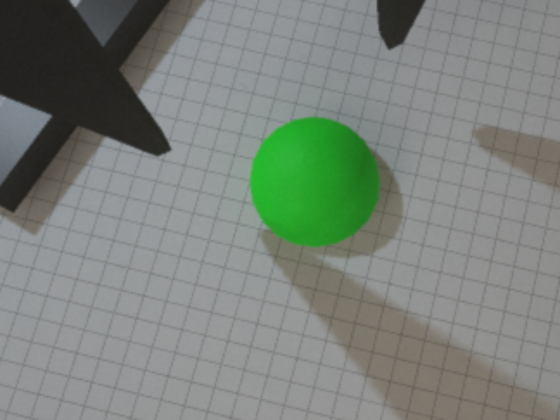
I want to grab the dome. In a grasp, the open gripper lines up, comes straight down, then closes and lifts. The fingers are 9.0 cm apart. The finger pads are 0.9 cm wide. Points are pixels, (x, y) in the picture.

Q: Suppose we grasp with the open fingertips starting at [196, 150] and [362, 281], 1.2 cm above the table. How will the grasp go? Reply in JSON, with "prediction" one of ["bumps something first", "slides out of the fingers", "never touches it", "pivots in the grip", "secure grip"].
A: {"prediction": "slides out of the fingers"}
